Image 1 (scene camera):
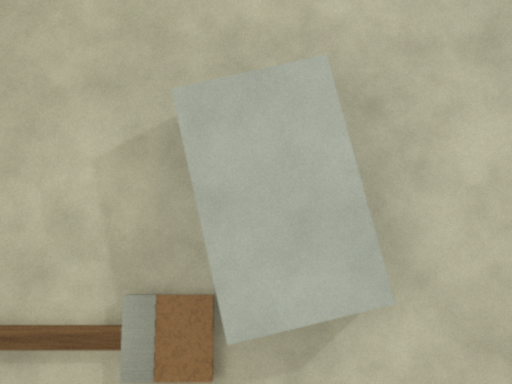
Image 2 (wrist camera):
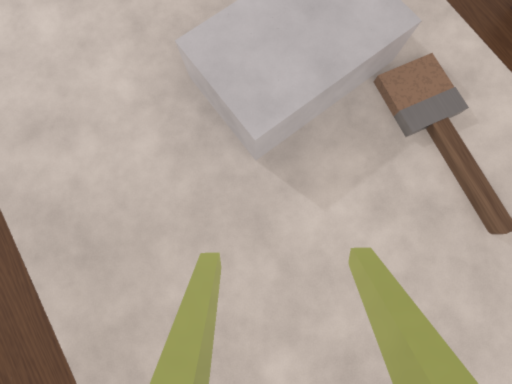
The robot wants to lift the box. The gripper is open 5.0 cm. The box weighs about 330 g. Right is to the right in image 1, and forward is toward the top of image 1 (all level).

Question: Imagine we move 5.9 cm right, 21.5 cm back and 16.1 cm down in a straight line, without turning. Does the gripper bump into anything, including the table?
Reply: Yes.
